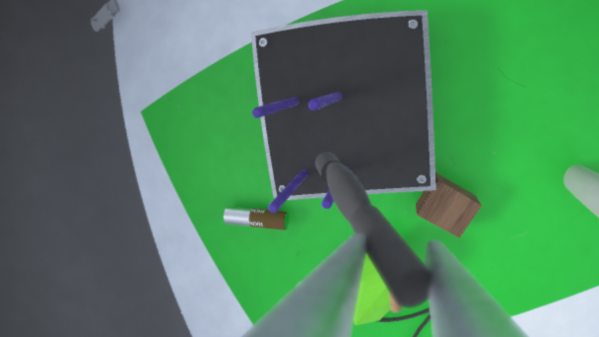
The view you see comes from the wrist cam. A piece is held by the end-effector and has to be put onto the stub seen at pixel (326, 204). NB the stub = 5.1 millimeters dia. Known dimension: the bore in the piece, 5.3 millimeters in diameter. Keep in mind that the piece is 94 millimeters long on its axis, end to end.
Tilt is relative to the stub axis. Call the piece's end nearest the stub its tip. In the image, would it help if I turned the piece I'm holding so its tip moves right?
Yes
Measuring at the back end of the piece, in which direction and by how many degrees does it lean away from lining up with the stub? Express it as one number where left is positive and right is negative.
-21°
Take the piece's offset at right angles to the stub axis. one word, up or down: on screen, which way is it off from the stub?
up
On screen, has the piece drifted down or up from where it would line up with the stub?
Up
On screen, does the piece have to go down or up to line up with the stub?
Down
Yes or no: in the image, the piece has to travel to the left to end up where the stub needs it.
Yes
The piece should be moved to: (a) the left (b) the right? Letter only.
a
